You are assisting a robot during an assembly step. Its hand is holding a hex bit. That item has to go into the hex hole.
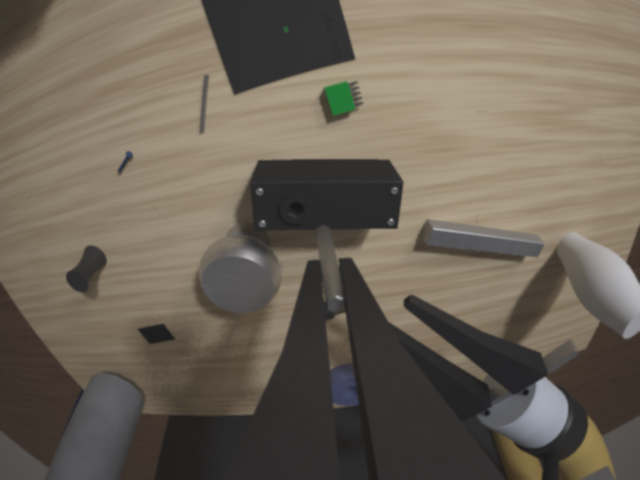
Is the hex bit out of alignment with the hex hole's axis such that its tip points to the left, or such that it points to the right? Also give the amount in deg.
left, 2°
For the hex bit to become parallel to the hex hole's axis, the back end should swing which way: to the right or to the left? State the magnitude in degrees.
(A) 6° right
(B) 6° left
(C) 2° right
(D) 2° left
D
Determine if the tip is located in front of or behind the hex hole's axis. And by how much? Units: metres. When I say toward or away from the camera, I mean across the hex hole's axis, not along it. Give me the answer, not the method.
in front, 0.0005 m
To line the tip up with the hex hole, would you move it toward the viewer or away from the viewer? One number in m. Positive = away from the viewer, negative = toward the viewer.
+0.0005
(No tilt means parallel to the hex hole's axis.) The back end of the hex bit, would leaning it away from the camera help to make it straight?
Yes
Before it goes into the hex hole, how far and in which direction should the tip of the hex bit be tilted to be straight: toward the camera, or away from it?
4° toward the camera
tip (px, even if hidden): [322, 231]
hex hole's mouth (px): [296, 209]
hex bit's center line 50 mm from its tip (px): [333, 287]
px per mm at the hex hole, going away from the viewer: 1.5
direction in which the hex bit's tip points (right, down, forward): [-0.07, -0.47, 0.88]
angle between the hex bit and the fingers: 2°
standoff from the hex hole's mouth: 0.0266 m
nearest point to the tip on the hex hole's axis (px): [295, 233]
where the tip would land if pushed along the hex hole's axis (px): [320, 208]
